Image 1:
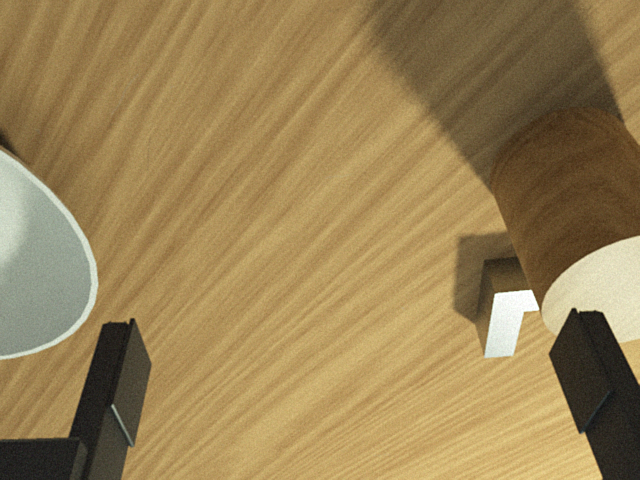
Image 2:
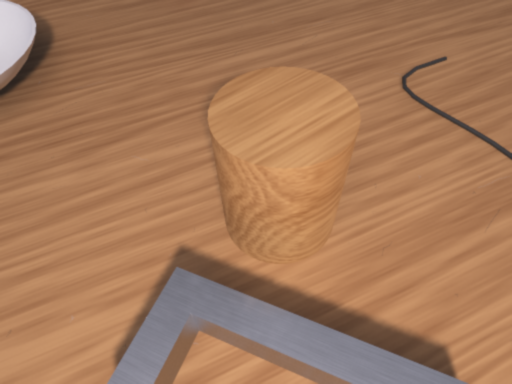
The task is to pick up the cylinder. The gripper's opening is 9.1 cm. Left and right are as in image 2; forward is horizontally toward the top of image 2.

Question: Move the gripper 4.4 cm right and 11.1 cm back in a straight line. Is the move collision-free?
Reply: Yes
